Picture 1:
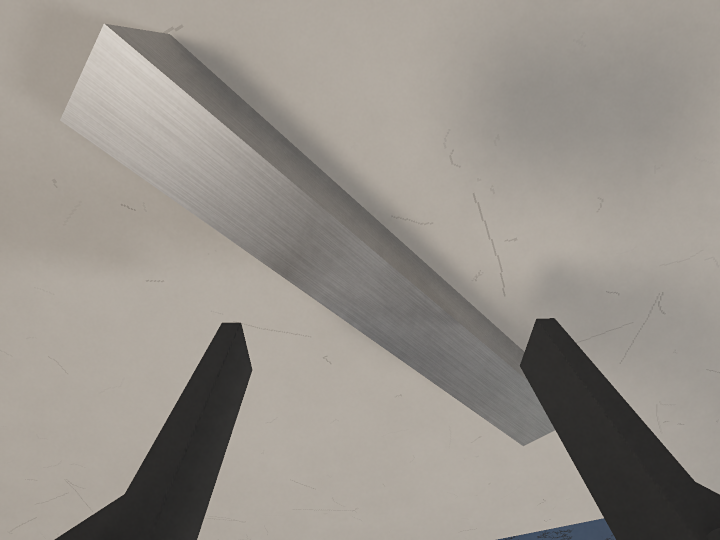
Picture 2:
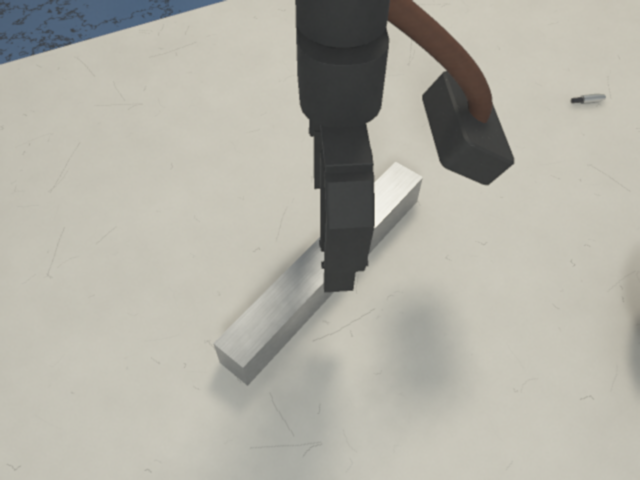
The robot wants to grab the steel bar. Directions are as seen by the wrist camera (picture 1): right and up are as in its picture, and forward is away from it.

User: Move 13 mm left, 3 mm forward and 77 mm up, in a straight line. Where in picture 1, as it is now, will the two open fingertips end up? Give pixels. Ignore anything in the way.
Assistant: (209, 96) and (482, 96)

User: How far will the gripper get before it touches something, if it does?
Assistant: About 34 mm
